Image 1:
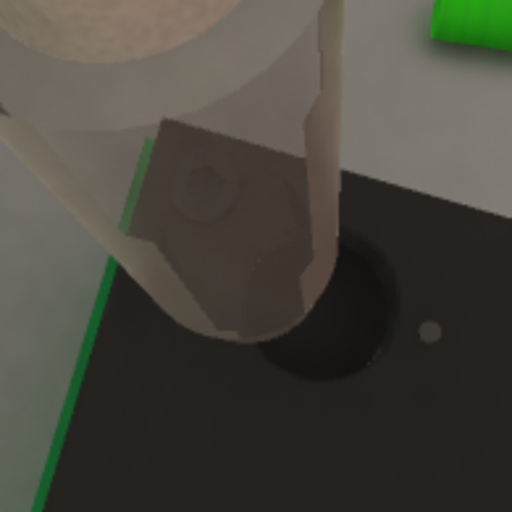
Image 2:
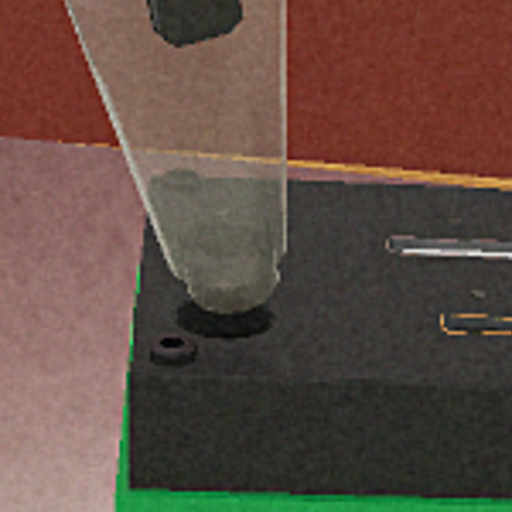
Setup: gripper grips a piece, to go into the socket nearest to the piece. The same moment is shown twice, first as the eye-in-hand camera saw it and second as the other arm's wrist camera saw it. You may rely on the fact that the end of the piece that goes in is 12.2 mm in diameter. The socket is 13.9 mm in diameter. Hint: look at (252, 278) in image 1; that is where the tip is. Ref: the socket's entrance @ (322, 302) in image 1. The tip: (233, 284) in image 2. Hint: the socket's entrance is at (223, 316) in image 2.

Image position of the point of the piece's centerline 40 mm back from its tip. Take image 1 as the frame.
(159, 34)
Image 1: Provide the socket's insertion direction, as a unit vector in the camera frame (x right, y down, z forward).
[-0.15, 0.23, 0.96]
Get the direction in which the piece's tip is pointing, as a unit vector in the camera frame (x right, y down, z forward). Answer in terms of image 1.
[0.09, 0.47, 0.88]
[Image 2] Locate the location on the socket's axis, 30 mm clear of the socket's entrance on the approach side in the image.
(232, 113)
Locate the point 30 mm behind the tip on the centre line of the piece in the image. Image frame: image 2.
(199, 104)
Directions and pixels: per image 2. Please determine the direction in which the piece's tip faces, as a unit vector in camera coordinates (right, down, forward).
[0.12, 0.70, 0.71]
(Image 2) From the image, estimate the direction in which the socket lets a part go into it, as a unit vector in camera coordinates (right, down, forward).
[-0.06, 0.88, 0.47]
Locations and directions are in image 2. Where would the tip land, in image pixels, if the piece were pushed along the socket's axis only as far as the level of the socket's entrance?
(231, 338)
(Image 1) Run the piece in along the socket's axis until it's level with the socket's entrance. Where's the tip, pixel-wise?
(244, 292)
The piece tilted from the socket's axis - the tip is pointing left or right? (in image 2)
Right
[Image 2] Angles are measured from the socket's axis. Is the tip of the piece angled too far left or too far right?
Too far right
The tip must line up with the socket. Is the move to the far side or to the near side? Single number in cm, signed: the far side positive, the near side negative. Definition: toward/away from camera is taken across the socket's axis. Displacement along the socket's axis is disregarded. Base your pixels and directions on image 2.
0.69
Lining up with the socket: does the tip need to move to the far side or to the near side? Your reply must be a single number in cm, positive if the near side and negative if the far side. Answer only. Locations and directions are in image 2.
-0.69
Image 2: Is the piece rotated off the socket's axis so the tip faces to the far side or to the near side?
Far side
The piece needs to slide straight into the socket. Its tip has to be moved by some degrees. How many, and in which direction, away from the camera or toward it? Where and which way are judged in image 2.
17.3 degrees, toward the camera.
